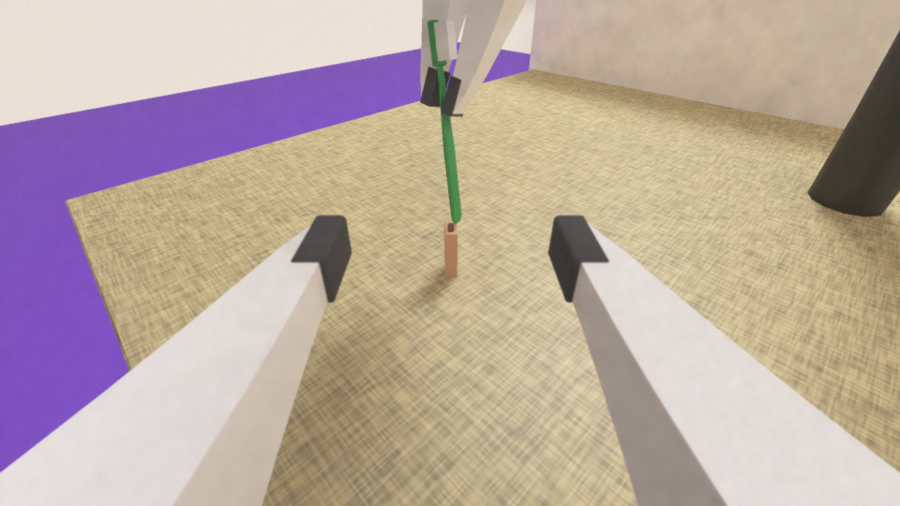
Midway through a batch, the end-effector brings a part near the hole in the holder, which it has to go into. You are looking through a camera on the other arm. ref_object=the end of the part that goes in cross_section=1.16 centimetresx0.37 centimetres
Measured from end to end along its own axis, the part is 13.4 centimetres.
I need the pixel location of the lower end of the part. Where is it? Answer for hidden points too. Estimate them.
[457, 222]

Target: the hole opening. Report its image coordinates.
[450, 227]

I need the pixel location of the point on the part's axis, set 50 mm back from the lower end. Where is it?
[449, 156]

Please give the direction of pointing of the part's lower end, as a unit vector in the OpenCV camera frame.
[0.11, 0.90, 0.43]

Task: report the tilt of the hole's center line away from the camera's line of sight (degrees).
57°

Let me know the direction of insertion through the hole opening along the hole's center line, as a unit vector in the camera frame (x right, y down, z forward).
[0.01, 0.80, 0.60]

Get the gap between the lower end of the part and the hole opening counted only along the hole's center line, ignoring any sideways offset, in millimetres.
2.0 mm

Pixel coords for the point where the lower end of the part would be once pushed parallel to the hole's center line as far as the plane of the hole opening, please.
[457, 224]

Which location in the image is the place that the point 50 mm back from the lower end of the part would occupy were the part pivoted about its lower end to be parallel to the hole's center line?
[457, 160]

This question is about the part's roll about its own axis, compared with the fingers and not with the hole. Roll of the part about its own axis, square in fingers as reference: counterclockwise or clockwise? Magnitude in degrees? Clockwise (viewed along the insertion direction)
Hard to tell from this view: somewhere between 2° clockwise and 26° counterclockwise. A closer look or another angle would help.

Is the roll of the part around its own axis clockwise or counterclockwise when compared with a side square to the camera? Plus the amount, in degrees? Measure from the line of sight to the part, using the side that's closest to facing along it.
Can't tell exactly from this view: probably between 57° clockwise and 29° clockwise. I'd look again from closer, or from another side.

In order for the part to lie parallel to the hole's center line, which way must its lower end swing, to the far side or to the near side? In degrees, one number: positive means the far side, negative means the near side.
12

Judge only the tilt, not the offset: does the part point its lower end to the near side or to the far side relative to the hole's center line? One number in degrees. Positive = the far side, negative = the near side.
-12

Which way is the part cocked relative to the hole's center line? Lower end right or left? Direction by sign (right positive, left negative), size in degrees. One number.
6

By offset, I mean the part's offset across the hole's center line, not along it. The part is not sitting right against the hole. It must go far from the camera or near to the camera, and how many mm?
Near to the camera, by 4.2 mm.

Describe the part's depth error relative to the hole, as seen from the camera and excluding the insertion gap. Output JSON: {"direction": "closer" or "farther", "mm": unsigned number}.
{"direction": "farther", "mm": 4.2}

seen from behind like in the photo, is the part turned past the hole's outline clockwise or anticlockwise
clockwise

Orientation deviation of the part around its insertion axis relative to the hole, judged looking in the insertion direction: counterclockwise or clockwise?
clockwise
